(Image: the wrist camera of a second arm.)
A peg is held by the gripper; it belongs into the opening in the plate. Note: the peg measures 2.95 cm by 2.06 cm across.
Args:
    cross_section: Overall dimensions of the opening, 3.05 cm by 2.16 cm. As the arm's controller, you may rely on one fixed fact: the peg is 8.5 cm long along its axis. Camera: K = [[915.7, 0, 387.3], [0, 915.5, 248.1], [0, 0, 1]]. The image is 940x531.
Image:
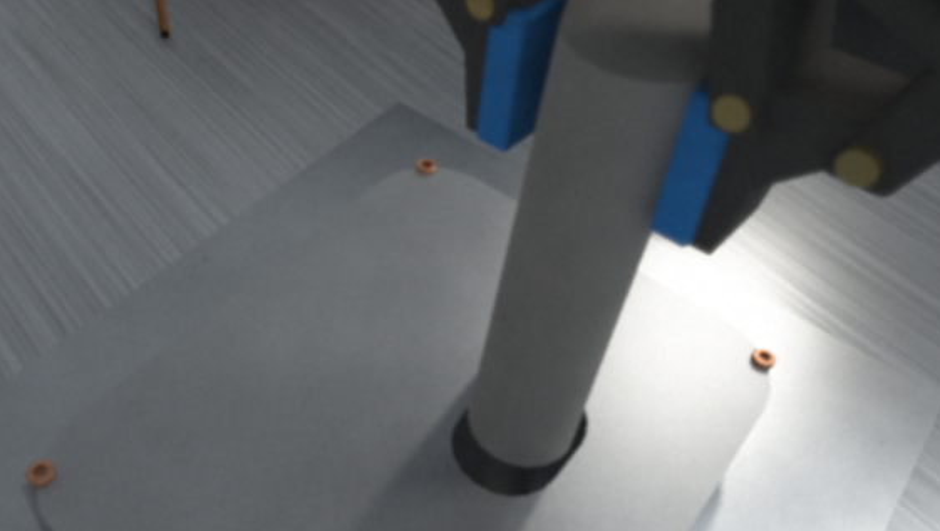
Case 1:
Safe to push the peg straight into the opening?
No. Swing the peg's upper end 2.1 degrees toward the viewer, pivoting on its tip. Turn it 21.8 degrees clockwise, as seen from its upper end. Move the peg 5.8 mm toward the viewer. Then push it straight in.
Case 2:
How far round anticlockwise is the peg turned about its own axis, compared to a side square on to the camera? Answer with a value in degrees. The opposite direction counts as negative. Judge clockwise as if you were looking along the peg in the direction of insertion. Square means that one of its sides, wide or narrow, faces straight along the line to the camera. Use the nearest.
2.4
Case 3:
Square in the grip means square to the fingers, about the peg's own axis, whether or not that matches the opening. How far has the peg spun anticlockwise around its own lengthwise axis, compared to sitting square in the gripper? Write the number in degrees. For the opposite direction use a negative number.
25.4
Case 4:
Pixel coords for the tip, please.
(525, 402)
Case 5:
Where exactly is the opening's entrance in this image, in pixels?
(520, 430)
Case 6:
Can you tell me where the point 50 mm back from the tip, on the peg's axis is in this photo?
(583, 215)
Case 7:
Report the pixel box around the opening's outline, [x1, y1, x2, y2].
[451, 370, 587, 496]
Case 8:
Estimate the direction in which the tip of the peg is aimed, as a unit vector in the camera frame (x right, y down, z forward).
[-0.08, 0.71, 0.70]
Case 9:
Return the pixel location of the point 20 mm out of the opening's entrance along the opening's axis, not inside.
(538, 368)
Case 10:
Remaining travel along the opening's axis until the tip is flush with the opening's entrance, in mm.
1.1 mm
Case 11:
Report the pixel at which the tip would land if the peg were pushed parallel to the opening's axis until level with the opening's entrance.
(524, 405)
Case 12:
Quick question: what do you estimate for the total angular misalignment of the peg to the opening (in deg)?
2.2 degrees
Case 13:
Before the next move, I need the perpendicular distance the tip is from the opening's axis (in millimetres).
5.8 mm
